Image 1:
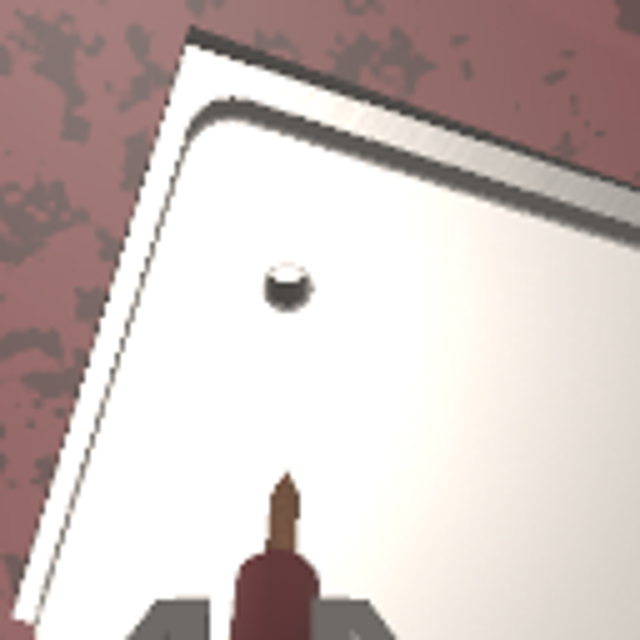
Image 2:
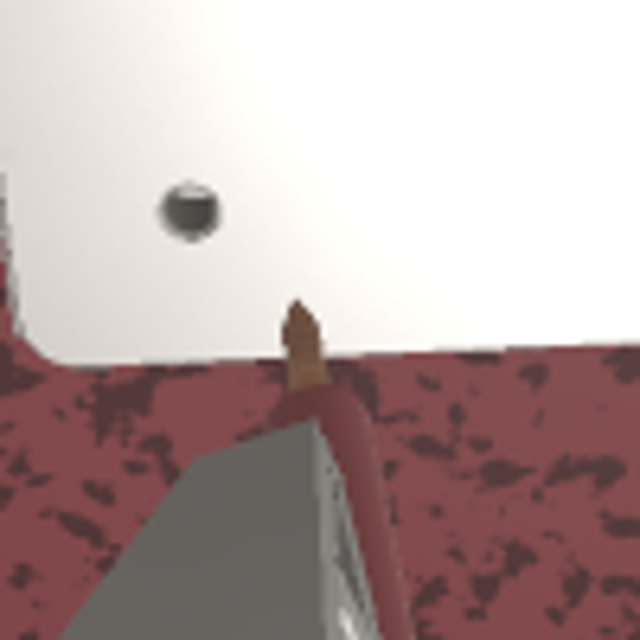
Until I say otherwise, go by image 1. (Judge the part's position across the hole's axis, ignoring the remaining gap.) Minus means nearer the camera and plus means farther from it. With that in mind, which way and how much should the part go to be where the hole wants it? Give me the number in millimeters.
-9.0 mm
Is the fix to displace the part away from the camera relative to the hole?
No
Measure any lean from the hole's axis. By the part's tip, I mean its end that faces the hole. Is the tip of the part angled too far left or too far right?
Too far right
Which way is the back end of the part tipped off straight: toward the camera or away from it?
The back end is tipped away from the camera.
